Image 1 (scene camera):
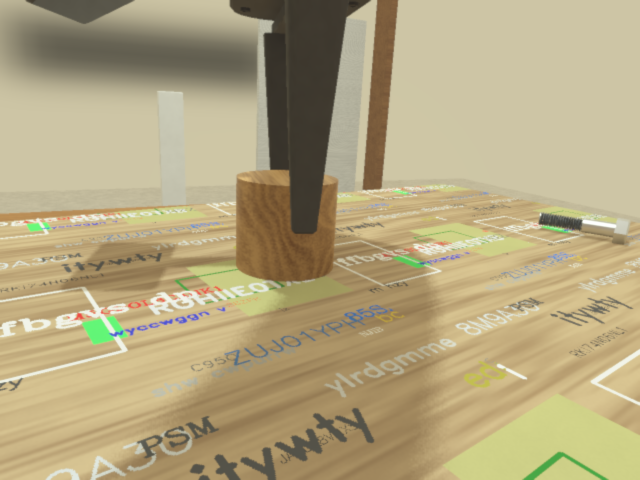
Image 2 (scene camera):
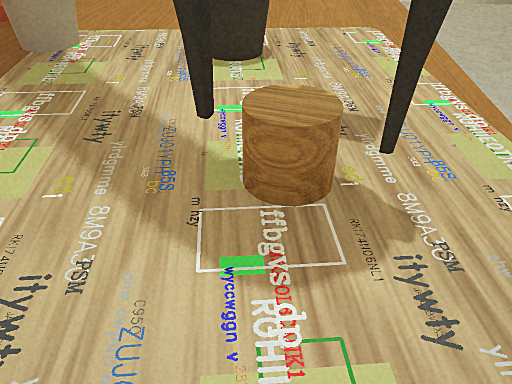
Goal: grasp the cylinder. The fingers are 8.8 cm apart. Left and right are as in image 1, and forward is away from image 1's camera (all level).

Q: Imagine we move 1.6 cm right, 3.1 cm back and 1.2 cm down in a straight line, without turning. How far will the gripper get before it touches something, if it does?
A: About 2.2 cm
